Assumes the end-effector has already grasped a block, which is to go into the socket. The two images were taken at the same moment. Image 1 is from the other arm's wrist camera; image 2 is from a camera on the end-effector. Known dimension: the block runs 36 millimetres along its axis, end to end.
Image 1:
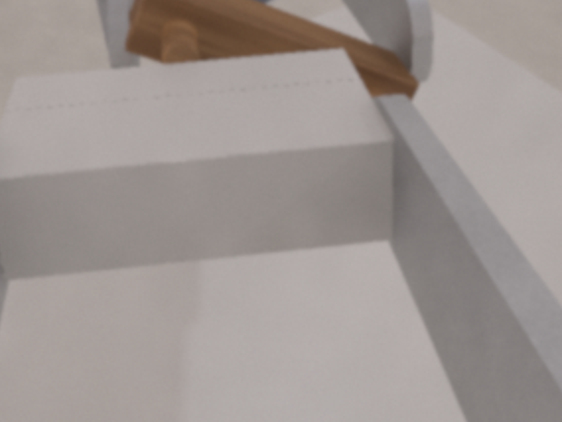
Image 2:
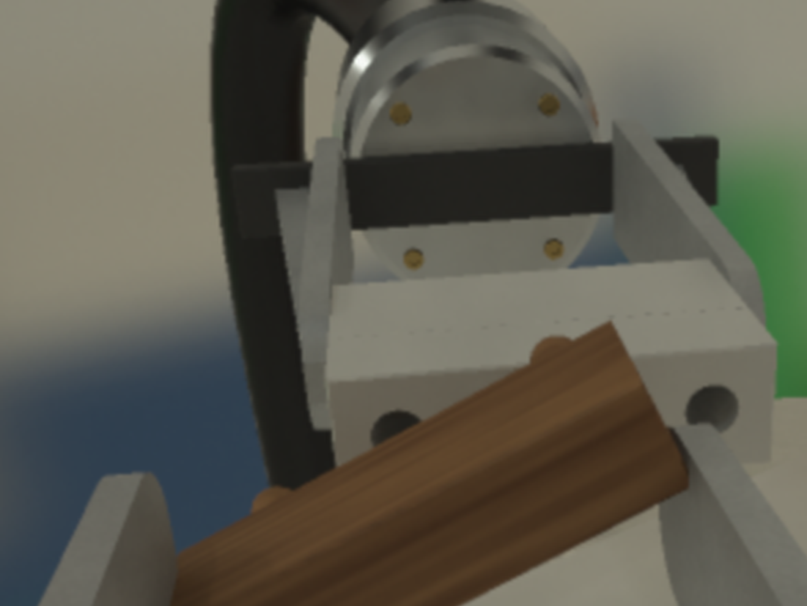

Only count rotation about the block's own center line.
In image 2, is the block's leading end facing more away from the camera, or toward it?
away
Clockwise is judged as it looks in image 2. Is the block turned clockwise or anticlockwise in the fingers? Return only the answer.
anticlockwise
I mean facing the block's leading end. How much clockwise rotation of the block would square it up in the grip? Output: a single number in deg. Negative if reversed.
-25
